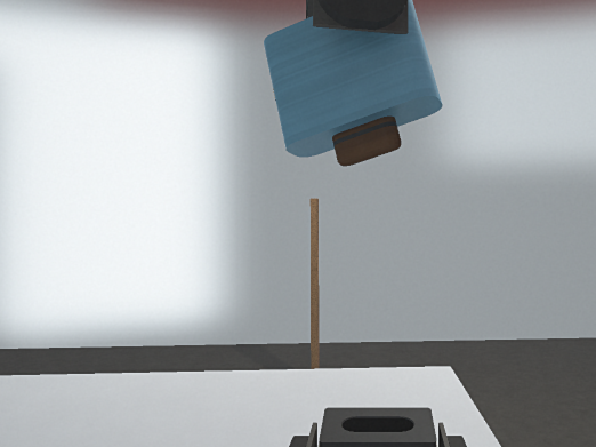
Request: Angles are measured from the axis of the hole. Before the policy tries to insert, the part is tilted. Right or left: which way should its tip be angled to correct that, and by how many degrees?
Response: Left, 13 degrees
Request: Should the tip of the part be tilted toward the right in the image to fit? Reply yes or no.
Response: no
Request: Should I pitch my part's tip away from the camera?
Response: Yes.
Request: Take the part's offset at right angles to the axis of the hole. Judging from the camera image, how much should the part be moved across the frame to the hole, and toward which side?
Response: 1.9 mm toward the right
